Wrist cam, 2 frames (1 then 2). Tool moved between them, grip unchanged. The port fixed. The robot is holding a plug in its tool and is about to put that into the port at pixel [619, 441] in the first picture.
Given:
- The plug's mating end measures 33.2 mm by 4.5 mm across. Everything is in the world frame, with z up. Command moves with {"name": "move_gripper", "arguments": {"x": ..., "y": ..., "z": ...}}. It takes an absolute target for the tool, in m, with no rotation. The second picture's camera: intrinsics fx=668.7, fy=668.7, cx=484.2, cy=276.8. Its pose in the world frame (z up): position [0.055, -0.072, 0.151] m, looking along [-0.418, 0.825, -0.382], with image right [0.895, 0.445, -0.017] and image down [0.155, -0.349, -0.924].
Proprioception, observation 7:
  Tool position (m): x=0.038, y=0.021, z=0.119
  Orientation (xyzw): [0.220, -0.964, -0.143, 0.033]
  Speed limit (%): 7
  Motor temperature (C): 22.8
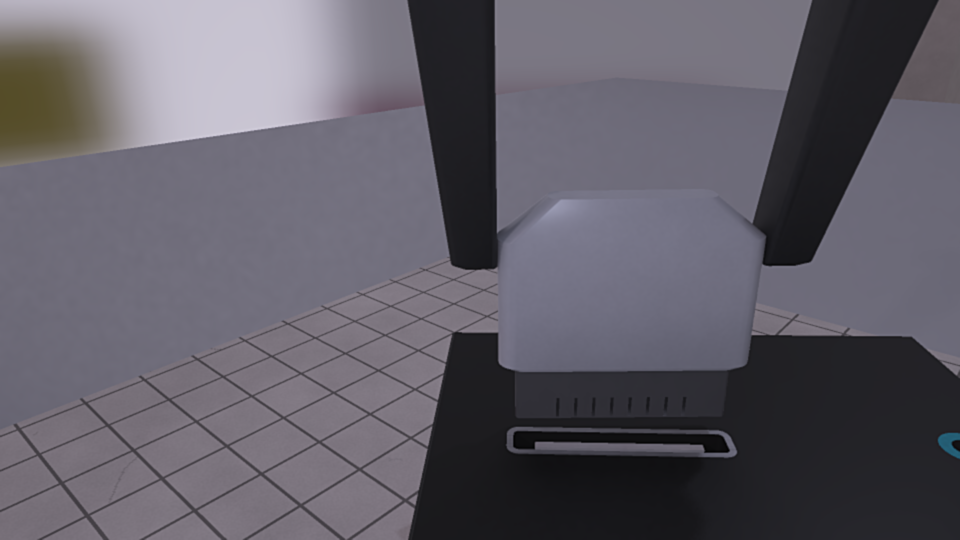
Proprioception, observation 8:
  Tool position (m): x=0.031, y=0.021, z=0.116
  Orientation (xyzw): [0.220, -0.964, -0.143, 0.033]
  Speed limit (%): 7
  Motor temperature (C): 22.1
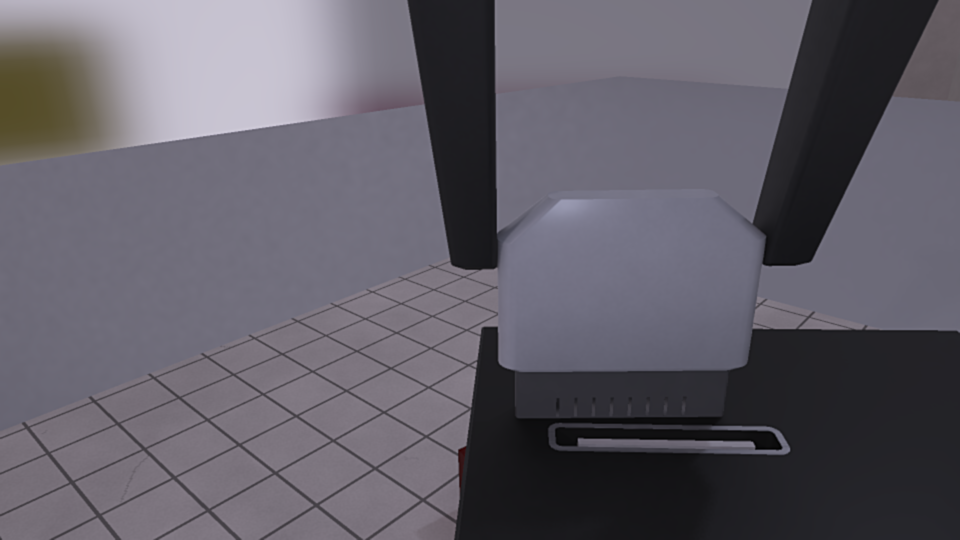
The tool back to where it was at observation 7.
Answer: {"name": "move_gripper", "arguments": {"x": 0.038, "y": 0.021, "z": 0.119}}
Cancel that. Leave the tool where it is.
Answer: {"name": "move_gripper", "arguments": {"x": 0.031, "y": 0.021, "z": 0.116}}
